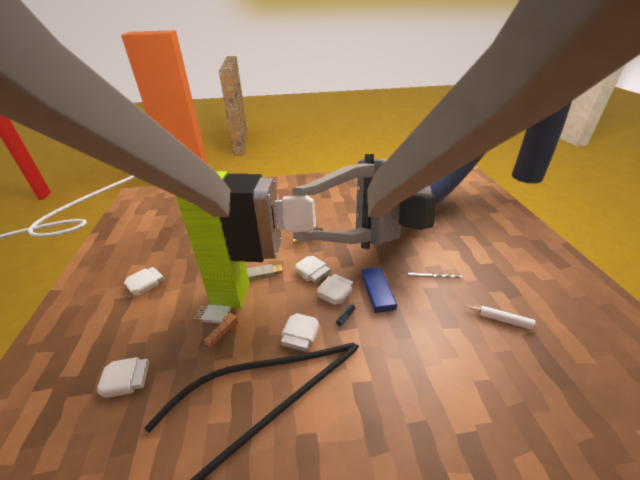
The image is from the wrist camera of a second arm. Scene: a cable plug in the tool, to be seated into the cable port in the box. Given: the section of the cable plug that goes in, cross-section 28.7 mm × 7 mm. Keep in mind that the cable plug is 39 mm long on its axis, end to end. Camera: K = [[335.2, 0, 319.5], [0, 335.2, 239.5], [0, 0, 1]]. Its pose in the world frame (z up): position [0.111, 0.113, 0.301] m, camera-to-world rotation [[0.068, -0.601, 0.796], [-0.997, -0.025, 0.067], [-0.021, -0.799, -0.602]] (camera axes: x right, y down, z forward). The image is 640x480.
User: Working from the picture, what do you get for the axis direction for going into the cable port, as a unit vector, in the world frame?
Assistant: [0.02, 1.00, 0.00]
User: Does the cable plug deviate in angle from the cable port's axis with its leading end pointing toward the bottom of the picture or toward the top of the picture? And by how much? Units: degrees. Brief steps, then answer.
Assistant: Leading end at [276, 215]
30 mm back along its center line: [305, 214]
If it were straight, that would be at [306, 216]
The difference has a component of 1.9 px toward the top of the picture
At about 1.03 px/mm, that's 1.9 / 1.03 = 1.8 mm
Its back end leans asin(1.8 / 30) = 3° that way, so its leading end points toward the bottom of the picture
Answer: 3 degrees down
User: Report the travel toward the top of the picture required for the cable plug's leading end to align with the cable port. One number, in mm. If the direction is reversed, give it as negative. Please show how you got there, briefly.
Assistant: Leading end at [276, 215], cable port at [272, 217]
Gap along the axis ≈ 3.5 mm
Pushed straight in, it lands at [273, 214]
Its miss has a component of 2.9 px toward the top of the picture
Scale that way ≈ 1.01 px/mm
Offset = 2.9 / 1.01 = 2.9 mm
Answer: -2.9
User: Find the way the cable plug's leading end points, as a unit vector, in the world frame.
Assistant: [0.14, 0.98, -0.15]
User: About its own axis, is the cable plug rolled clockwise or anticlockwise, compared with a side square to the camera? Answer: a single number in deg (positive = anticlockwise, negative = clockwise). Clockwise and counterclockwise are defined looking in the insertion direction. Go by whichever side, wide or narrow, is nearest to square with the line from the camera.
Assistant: 9
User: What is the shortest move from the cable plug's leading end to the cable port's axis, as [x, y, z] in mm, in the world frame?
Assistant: [-3.2, 0.1, -1.4]
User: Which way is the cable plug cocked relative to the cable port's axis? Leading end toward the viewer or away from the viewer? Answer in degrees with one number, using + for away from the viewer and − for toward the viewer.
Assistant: 11
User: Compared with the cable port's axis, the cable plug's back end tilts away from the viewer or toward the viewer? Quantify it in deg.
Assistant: 11 degrees toward
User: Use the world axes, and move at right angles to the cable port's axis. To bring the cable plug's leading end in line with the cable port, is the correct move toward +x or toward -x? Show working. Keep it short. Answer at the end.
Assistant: Move toward the bottom of the picture ≈ 2.9 mm, along [-0.55, 0.01, -0.84]
Move away from the viewer ≈ -1.9 mm, along [0.84, -0.02, -0.55]
x: 2.9 × -0.55 + -1.9 × 0.84 = -3.2 mm
Answer: -x
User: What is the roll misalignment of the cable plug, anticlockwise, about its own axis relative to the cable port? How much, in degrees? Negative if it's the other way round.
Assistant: -23
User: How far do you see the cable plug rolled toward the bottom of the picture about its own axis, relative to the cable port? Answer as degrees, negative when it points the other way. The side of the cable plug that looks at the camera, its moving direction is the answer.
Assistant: -23
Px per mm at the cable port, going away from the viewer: 0.2
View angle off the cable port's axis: 77 degrees
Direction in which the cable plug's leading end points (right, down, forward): [-0.96, 0.01, 0.27]
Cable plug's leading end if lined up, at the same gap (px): [276, 217]
